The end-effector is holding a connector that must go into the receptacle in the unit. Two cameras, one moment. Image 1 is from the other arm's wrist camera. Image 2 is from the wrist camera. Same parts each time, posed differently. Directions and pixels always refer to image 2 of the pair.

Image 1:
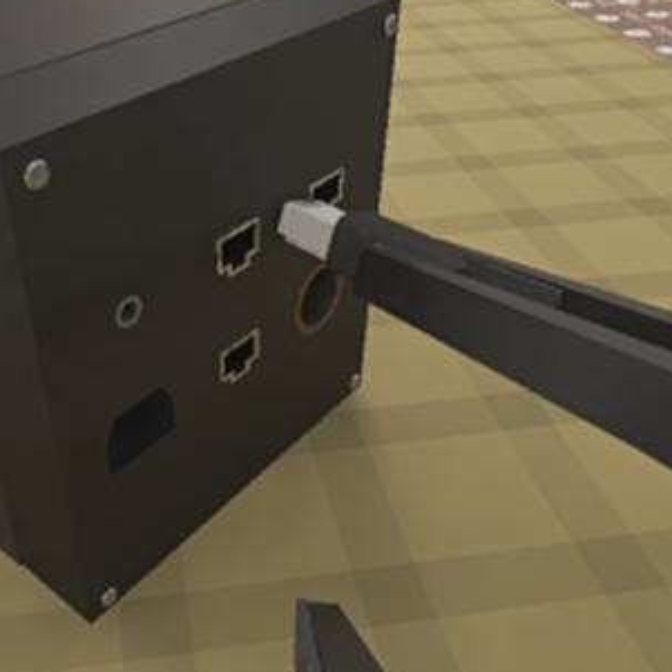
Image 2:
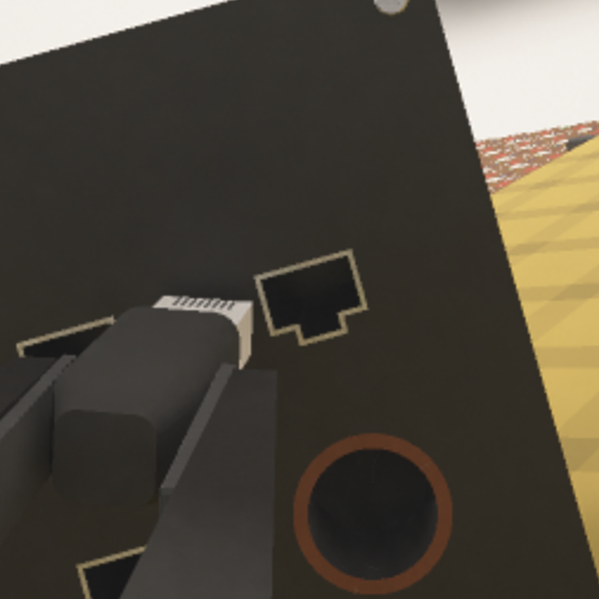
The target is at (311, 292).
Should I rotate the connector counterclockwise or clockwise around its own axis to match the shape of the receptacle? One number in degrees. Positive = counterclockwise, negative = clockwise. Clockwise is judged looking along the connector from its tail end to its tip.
18
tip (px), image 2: (207, 324)

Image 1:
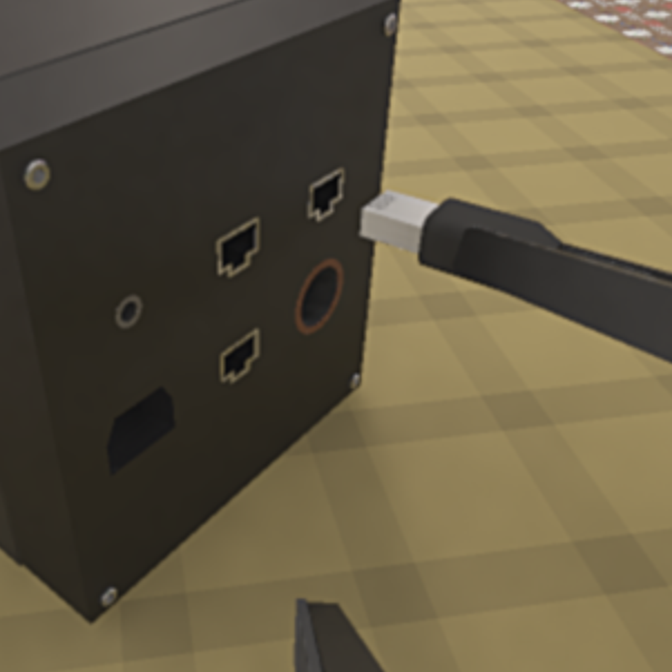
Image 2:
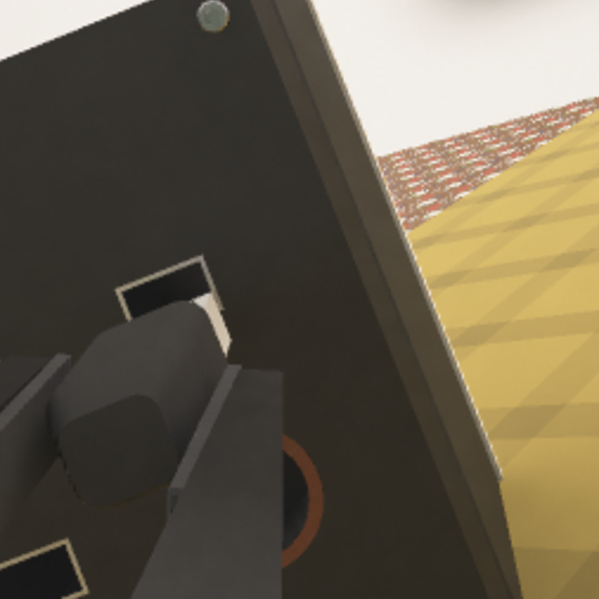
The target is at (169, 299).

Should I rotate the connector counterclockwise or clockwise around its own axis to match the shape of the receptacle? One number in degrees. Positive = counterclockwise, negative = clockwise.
0
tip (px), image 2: (179, 332)

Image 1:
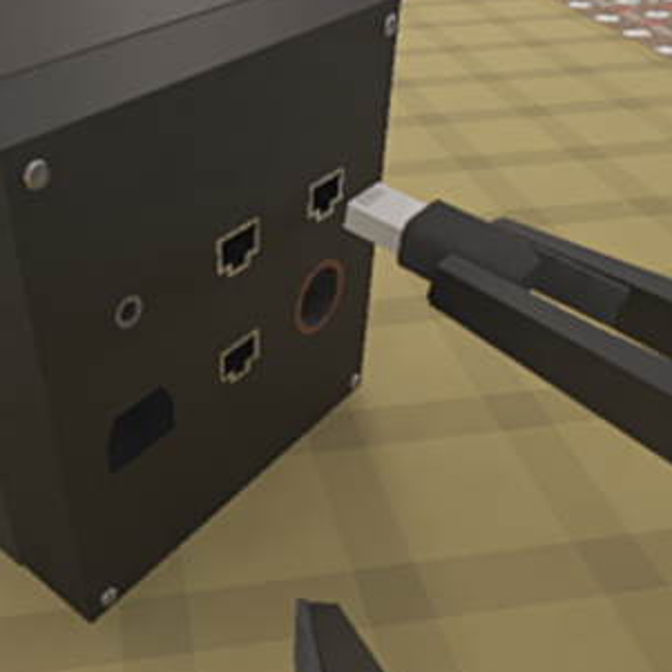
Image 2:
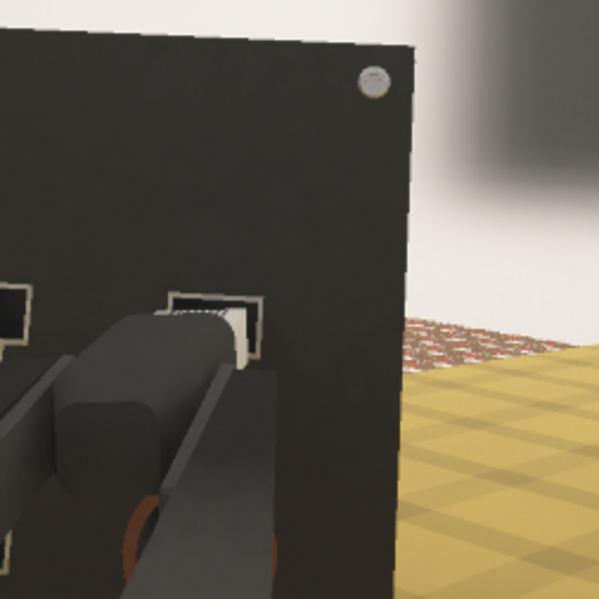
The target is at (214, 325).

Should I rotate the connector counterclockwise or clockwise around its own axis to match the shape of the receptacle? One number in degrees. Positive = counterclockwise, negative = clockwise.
-5
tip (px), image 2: (202, 335)

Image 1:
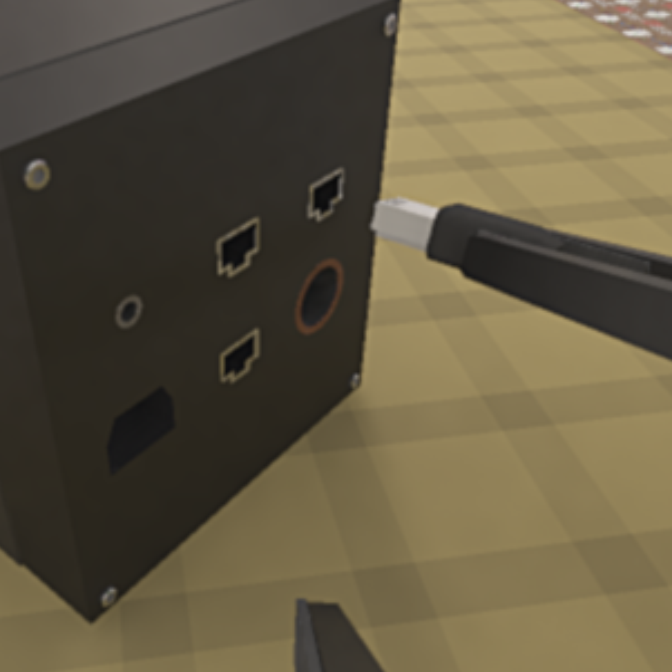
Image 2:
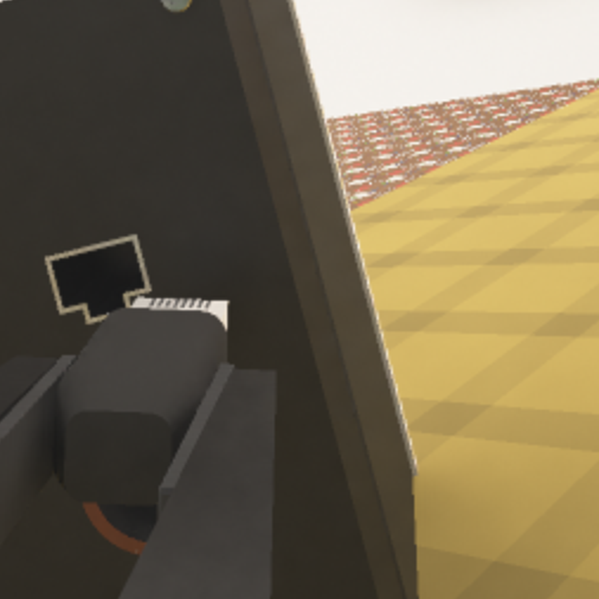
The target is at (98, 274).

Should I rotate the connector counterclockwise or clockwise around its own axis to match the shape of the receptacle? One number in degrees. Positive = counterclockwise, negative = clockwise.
17
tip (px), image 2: (181, 324)

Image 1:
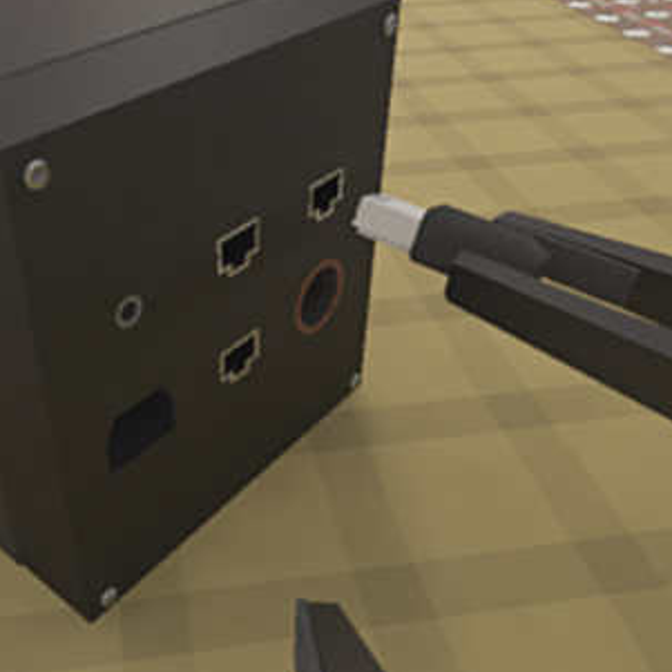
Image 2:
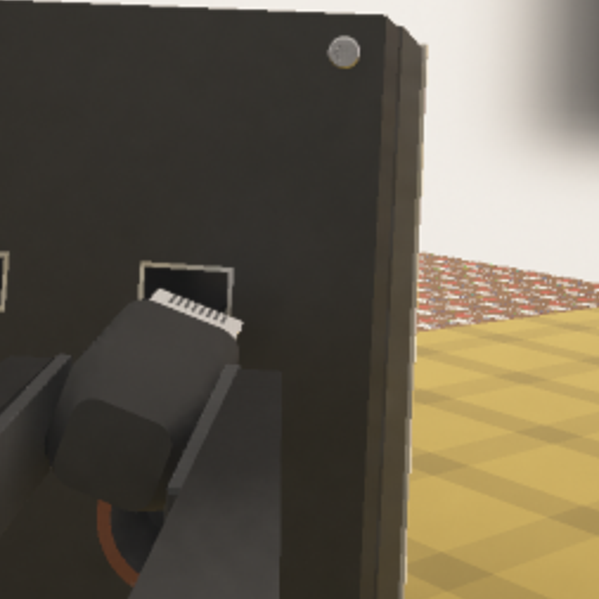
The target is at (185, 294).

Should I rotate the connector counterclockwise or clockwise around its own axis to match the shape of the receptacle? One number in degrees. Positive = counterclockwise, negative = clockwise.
19
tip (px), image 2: (192, 328)
